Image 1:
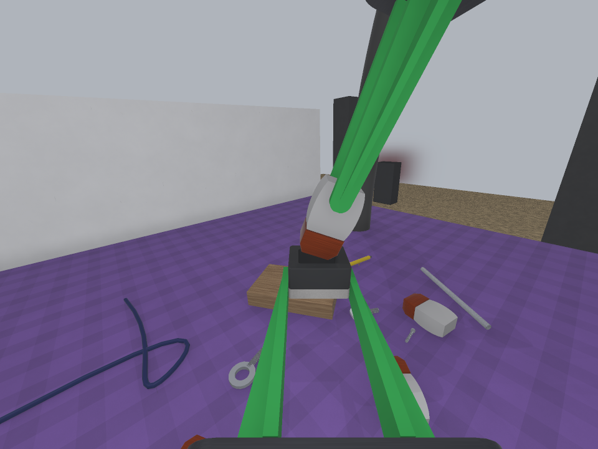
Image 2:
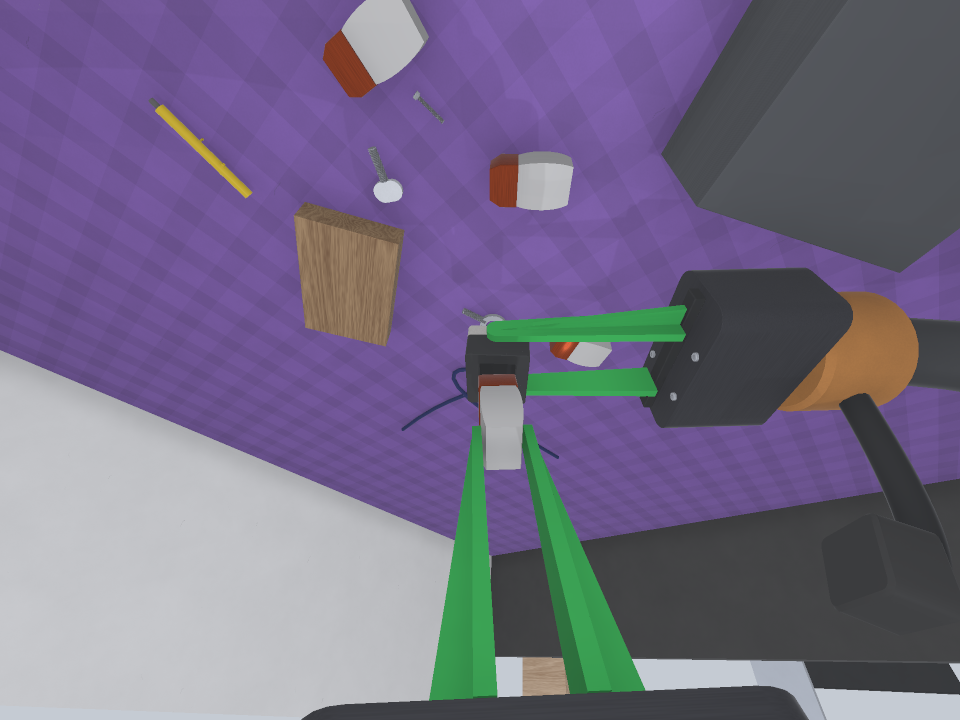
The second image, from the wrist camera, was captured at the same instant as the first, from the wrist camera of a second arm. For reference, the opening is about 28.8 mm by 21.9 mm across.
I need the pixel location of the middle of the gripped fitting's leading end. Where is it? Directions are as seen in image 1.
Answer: [314, 250]
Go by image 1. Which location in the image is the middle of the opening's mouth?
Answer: [318, 255]
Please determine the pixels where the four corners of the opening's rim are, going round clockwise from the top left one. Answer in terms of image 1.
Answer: [298, 249], [335, 249], [340, 263], [298, 263]
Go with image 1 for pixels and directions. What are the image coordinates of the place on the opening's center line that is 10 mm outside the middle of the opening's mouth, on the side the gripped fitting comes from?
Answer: [318, 243]
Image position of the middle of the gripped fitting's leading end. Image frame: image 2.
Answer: [495, 389]
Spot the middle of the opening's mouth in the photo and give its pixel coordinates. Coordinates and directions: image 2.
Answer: [496, 381]
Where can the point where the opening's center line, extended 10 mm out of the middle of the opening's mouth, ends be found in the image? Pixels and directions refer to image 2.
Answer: [496, 394]
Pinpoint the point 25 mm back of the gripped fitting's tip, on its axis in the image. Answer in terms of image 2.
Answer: [499, 414]
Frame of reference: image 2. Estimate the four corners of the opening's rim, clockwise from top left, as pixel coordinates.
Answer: [477, 363], [517, 364], [514, 397], [478, 396]
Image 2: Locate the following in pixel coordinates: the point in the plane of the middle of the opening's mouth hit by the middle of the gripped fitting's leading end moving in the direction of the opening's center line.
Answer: [496, 384]
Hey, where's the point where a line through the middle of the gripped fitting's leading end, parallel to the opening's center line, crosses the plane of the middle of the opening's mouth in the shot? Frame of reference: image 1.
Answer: [314, 255]
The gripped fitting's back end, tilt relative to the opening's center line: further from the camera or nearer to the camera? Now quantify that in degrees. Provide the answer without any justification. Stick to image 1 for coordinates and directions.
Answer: 4.2° nearer
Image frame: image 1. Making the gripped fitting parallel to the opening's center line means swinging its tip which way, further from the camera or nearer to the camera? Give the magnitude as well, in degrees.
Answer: 4.2° nearer
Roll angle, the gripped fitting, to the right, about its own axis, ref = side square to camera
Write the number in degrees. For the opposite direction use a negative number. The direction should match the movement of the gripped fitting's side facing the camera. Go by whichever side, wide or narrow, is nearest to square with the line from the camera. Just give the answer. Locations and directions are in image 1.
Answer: +15.1
